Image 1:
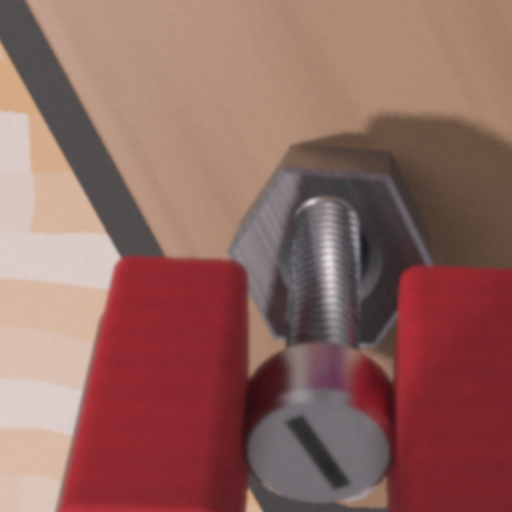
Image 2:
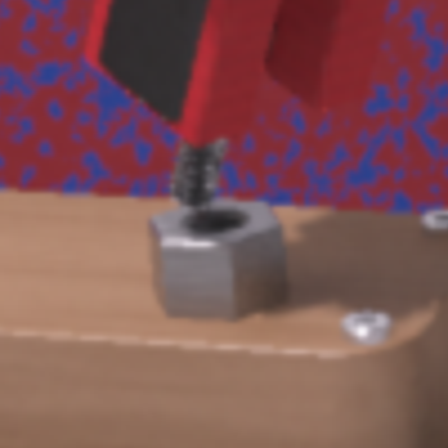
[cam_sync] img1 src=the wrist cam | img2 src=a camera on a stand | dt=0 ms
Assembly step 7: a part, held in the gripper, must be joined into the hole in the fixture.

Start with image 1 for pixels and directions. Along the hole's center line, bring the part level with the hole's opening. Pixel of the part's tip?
(327, 216)

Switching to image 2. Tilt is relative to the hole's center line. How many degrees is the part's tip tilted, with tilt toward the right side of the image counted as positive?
-15°

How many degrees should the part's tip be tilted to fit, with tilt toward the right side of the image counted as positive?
15°

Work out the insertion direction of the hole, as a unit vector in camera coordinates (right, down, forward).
[0.04, 0.87, 0.49]

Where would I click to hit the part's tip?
(191, 197)

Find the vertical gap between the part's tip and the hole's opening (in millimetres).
1.9 mm

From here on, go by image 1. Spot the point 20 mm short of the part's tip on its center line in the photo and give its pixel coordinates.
(320, 405)

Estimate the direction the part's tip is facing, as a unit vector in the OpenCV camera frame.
[0.01, -0.63, 0.78]

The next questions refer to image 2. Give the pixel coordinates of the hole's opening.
(215, 220)

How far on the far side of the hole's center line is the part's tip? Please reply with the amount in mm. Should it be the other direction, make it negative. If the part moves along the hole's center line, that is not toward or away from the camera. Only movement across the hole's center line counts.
+2.4

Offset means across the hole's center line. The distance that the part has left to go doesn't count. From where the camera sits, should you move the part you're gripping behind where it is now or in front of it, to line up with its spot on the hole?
In front

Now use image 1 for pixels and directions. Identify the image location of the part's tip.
(326, 223)

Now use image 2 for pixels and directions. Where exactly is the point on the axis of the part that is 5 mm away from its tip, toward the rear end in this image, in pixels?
(200, 159)

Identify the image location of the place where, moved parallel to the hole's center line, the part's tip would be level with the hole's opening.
(192, 214)

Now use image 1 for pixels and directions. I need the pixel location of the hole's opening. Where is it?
(329, 260)

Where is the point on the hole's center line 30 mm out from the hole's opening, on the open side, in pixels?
(301, 408)

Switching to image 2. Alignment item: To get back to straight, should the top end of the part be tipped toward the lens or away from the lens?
The top end should be tipped 14° away from the lens.

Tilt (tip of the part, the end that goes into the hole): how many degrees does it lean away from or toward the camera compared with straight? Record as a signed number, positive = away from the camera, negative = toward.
14°

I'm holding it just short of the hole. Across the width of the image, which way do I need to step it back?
To the right.

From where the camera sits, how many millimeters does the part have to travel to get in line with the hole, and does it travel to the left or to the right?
2.5 mm, to the right

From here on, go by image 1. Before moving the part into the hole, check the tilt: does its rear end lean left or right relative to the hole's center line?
Right

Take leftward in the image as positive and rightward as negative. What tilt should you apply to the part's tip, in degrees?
-6°

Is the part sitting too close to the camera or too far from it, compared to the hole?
Too close

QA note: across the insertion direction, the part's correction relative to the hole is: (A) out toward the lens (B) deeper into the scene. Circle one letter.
B

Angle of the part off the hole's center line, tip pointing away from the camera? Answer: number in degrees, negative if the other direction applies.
-20

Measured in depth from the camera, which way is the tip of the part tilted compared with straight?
Toward the camera
